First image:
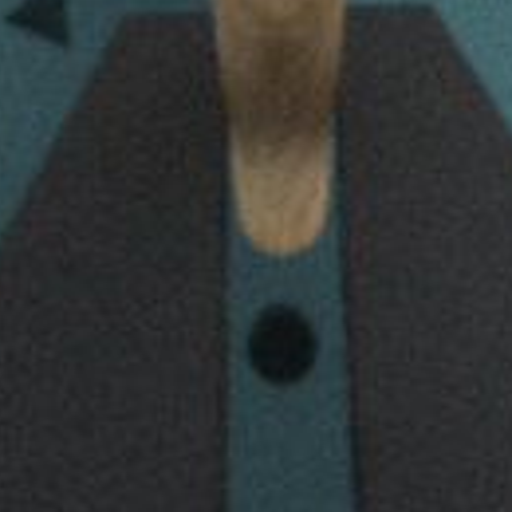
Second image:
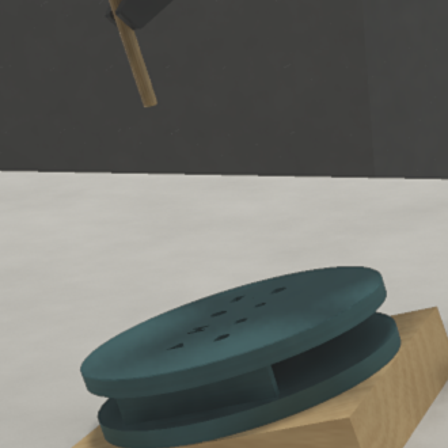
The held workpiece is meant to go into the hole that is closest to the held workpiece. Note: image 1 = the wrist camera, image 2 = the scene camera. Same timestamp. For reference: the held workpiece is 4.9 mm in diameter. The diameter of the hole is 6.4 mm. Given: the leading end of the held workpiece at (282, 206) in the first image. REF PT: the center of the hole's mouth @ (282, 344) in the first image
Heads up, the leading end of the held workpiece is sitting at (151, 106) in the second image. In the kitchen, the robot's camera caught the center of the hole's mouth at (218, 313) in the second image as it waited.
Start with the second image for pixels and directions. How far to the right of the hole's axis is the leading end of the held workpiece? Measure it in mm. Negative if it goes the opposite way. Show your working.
Tip at (151, 106), hole at (218, 313)
Gap along the axis ≈ 78.7 mm
Pushed straight in, it lands at (219, 313)
Its miss has a component of 1.6 px to the right
Scale that way ≈ 2.77 px/mm
Offset = 1.6 / 2.77 = 0.6 mm
Answer: +0.6
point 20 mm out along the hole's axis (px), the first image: (281, 317)
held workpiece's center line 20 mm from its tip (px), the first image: (281, 140)
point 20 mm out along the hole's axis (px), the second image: (201, 262)
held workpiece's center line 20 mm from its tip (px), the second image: (132, 50)
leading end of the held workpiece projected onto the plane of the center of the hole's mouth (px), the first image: (283, 353)

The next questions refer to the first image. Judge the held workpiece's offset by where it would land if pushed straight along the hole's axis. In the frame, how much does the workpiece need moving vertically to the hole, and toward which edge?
0.7 mm, toward the top edge

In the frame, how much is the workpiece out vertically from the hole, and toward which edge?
0.7 mm, toward the bottom edge
